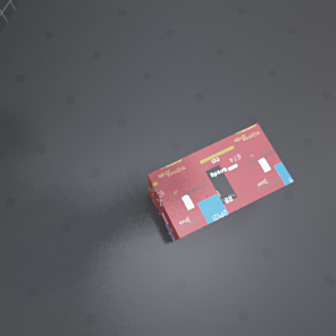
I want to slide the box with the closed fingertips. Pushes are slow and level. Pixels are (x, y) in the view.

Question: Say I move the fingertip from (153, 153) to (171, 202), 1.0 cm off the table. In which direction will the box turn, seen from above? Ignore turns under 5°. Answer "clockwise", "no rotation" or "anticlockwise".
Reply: anticlockwise
